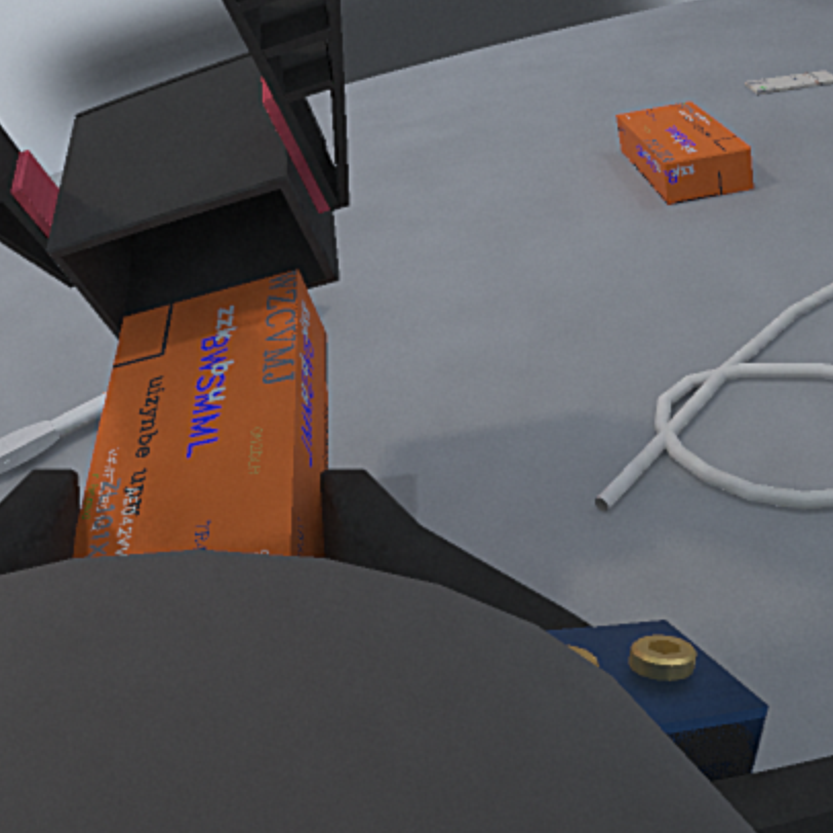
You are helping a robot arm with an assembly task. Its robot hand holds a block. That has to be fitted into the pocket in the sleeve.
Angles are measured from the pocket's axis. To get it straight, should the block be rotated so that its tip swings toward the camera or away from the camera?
Toward the camera
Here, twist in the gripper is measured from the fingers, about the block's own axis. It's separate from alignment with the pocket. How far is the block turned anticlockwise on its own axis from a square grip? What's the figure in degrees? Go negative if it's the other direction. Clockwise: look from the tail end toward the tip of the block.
+24
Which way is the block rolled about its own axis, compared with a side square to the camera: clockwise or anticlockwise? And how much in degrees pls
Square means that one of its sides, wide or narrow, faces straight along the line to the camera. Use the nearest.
27° anticlockwise
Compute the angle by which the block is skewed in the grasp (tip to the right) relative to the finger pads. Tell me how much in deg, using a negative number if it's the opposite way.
+5
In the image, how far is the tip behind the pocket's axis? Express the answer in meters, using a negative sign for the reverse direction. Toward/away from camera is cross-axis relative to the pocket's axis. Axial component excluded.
+0.0129
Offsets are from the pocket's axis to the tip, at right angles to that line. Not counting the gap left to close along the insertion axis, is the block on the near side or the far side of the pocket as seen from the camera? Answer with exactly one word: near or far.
far
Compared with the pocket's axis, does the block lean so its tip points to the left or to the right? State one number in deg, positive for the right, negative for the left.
+3
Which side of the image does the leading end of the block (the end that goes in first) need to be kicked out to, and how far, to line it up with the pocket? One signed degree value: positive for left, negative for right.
3°
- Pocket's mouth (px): [194, 266]
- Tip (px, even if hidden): [225, 323]
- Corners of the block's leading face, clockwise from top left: [129, 316], [295, 270], [322, 330], [162, 370]
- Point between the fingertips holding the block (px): [199, 533]
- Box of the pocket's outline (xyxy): [60, 188, 326, 333]
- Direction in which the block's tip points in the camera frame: [0.09, -0.69, 0.72]
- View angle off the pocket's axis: 46°
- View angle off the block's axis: 42°
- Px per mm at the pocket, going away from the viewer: 4.1
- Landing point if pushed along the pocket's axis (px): [225, 317]
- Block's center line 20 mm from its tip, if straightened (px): [223, 416]
